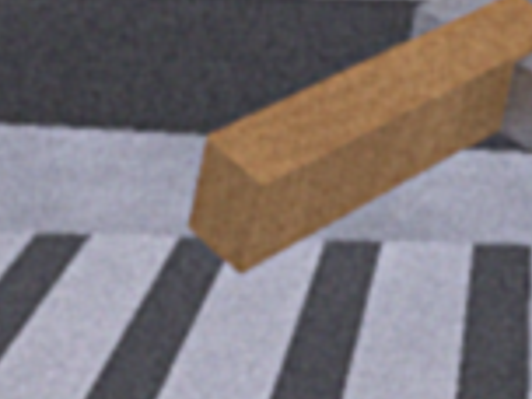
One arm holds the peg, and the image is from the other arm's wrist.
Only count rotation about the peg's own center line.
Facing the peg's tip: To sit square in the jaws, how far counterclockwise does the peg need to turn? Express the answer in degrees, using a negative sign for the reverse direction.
9
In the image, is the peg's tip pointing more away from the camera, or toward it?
toward
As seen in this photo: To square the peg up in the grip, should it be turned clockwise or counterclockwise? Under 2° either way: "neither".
counterclockwise
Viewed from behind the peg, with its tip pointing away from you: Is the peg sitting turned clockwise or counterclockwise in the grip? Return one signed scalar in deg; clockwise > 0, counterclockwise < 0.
-9
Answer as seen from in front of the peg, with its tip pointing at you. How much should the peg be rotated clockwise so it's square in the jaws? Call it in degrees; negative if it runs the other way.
-9
